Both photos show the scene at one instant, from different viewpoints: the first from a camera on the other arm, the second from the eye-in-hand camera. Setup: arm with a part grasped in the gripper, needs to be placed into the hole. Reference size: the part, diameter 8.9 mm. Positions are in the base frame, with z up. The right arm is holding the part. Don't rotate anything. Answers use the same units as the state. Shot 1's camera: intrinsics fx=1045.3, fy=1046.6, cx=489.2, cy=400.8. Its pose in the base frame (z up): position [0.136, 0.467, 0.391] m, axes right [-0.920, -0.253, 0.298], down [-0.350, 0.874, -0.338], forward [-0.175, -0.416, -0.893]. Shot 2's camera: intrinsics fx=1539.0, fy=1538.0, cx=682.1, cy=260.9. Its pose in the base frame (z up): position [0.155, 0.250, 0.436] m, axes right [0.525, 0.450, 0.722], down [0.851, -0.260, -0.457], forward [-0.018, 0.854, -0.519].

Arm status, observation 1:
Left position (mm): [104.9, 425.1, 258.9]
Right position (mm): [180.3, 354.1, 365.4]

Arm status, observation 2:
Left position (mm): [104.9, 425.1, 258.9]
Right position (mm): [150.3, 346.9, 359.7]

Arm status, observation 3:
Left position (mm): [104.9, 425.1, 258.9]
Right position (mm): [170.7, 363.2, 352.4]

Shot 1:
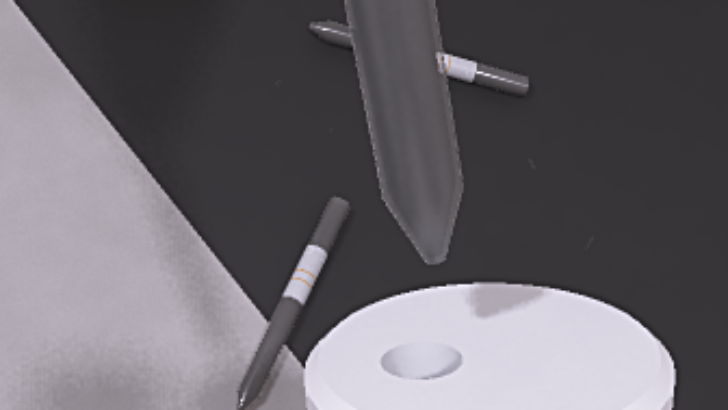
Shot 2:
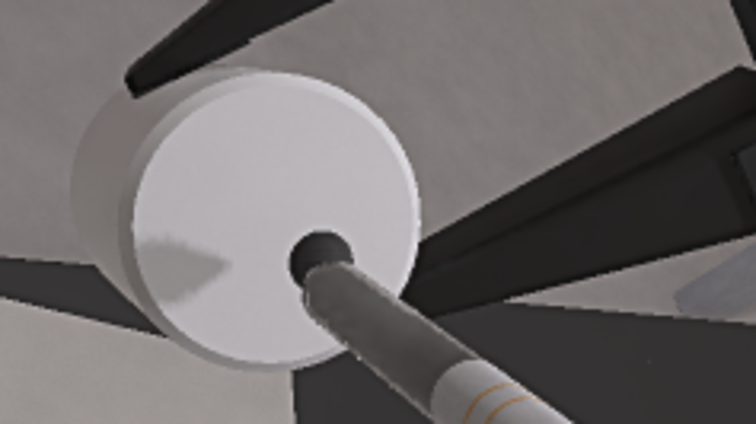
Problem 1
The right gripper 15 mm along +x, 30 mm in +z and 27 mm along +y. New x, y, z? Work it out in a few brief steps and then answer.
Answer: Now at [170.7, 363.2, 352.4]
Move by [15.0, 27.0, 30.0]
x: 170.7 + 15.0 = 185.7
y: 363.2 + 27.0 = 390.2
z: 352.4 + 30.0 = 382.4
Answer: [185.7, 390.2, 382.4]
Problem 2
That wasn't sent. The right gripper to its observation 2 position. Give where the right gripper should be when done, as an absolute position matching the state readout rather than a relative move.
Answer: [150.3, 346.9, 359.7]
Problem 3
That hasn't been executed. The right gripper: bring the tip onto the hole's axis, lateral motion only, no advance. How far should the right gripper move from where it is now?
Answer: [1.4, 3.3, 1.8]
